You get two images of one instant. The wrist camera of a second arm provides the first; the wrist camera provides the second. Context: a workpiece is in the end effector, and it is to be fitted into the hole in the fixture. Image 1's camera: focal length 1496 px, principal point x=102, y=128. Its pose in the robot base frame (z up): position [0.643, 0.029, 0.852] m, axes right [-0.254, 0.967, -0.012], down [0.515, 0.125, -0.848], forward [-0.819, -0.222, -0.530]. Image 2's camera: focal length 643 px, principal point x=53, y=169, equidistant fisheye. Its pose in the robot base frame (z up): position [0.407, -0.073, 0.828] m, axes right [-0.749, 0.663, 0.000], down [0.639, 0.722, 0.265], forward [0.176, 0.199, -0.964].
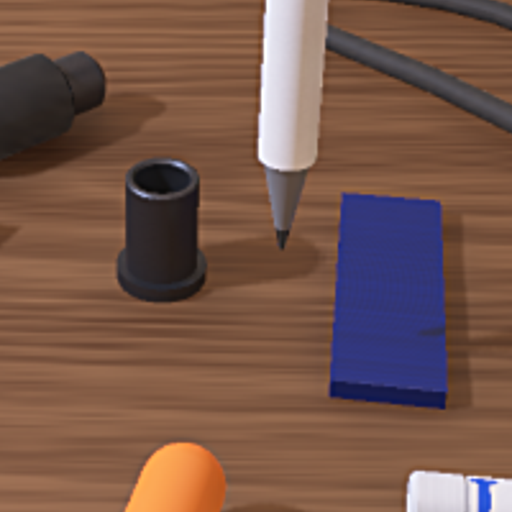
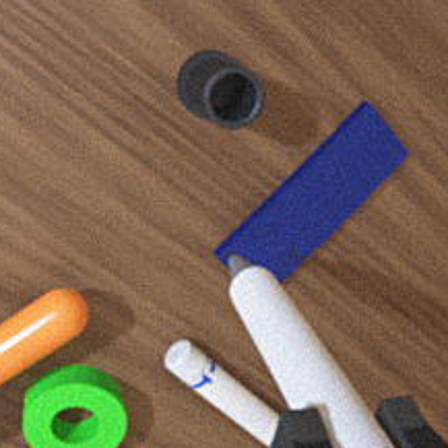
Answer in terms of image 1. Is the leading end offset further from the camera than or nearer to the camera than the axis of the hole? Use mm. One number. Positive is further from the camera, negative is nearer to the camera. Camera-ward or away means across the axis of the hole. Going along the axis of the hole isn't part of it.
-29.5

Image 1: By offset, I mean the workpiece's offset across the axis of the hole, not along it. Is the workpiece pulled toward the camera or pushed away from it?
pulled

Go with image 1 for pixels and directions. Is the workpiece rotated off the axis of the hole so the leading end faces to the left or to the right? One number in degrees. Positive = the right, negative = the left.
0
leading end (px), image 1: x=281, y=248
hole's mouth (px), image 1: x=162, y=176
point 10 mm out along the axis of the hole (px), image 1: x=162, y=136
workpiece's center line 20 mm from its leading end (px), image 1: x=287, y=159
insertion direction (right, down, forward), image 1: [0.01, 0.85, 0.53]
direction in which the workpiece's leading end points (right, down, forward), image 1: [0.01, 0.85, 0.53]
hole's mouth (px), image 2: x=235, y=98
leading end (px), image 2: x=229, y=252
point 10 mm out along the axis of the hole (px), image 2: x=246, y=105
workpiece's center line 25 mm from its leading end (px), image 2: x=258, y=296
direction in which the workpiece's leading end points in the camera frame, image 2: [0.00, -0.27, 0.96]
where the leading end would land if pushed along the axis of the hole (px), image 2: x=225, y=245
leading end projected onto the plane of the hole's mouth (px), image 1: x=280, y=267
